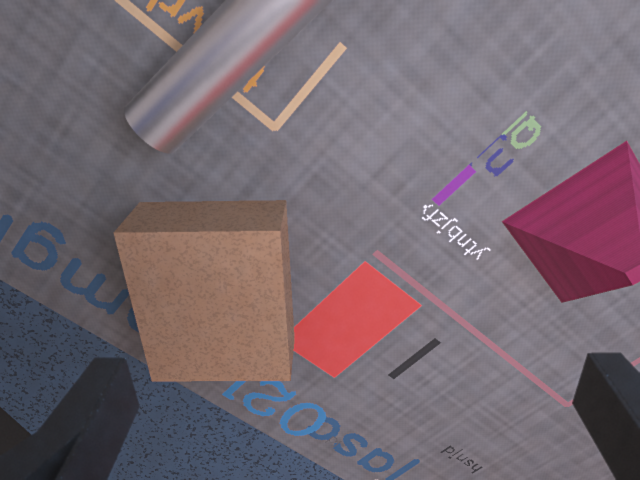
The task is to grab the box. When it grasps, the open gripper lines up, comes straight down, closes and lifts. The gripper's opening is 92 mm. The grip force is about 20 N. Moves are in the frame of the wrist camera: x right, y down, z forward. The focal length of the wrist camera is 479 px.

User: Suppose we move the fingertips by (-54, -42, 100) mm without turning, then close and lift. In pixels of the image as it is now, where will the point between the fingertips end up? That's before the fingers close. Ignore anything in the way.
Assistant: (205, 209)

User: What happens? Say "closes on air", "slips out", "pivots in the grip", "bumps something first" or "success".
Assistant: success
